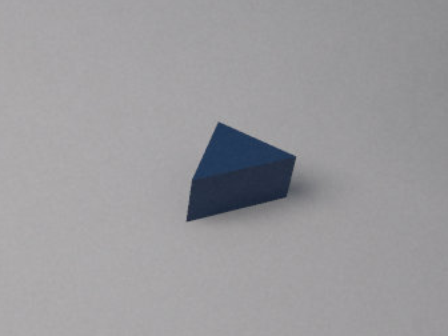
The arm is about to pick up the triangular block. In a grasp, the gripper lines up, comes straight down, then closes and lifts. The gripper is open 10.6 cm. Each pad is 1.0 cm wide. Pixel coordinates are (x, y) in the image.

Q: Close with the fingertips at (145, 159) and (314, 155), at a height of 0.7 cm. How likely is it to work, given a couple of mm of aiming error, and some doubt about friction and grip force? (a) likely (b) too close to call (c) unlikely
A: b
